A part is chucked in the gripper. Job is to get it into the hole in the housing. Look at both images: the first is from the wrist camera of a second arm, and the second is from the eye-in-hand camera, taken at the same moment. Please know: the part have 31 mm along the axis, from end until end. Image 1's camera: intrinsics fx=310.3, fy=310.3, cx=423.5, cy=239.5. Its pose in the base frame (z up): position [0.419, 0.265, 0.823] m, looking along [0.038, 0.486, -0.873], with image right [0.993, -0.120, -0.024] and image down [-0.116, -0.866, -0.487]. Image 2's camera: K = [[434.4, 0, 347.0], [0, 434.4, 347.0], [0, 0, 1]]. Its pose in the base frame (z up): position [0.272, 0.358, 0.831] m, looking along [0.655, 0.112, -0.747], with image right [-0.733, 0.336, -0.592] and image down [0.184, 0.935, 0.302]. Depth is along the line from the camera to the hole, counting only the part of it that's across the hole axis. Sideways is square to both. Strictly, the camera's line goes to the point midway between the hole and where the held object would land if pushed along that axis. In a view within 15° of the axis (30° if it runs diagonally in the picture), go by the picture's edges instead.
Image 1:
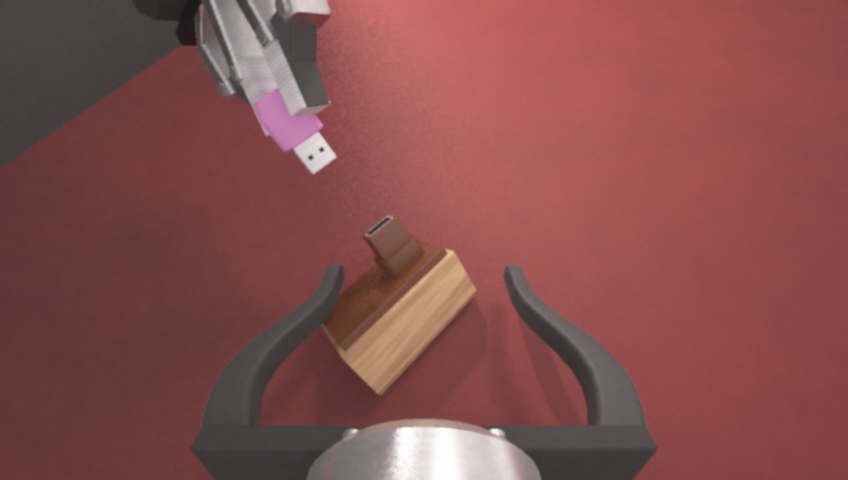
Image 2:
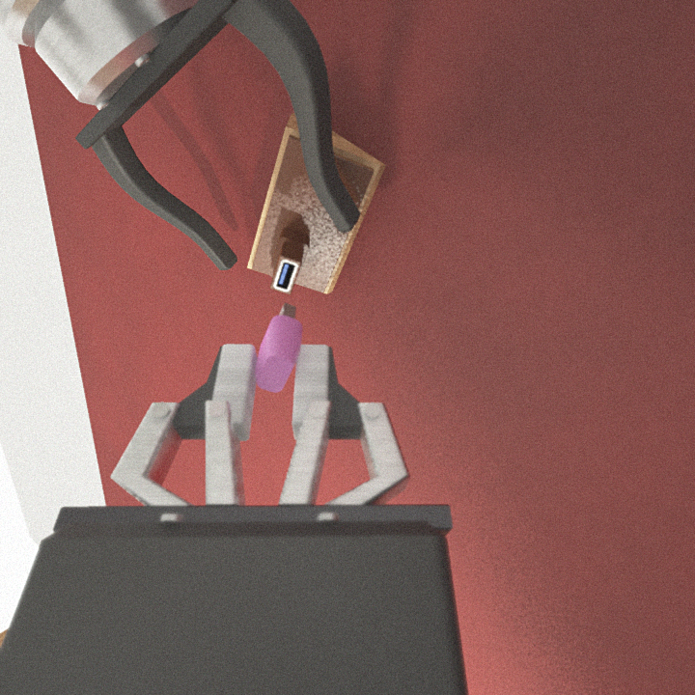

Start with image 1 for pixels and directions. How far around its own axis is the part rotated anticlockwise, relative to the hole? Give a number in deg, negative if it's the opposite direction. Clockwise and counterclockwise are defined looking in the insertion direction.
-4

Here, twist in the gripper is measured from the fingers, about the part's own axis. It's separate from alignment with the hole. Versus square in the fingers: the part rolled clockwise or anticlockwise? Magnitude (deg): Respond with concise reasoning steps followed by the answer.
Across its tip, its midline runs from x=312, y=174 to x=335, y=157
Square in the fingers, that would run from x=314, y=173 to x=333, y=158
So it's rolled about 24° clockwise
Final answer: 24 deg clockwise

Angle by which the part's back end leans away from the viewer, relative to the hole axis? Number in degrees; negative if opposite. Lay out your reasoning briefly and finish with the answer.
If it were straight, the part would be seen about 84° from end-on
It's seen about 84° from end-on
Its back end leans 84 - 84 = 0°
Final answer: 0
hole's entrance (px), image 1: x=378, y=225
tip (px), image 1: x=324, y=165
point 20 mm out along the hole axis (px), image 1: x=353, y=189
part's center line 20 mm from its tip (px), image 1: x=290, y=121
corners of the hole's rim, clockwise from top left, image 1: x=366, y=233, x=386, y=217, x=391, y=218, x=370, y=235
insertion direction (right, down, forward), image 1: [0.48, 0.76, 0.44]
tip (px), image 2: x=284, y=317
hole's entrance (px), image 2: x=285, y=276
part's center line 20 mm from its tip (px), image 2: x=278, y=352
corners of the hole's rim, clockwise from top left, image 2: x=283, y=261, x=295, y=265, x=287, y=290, x=275, y=286
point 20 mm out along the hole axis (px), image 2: x=280, y=302
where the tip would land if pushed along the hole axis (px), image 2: x=293, y=270
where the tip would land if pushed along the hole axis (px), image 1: x=370, y=230

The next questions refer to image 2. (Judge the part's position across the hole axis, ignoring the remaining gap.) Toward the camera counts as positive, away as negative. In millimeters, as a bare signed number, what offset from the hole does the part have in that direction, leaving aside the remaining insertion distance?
3.6
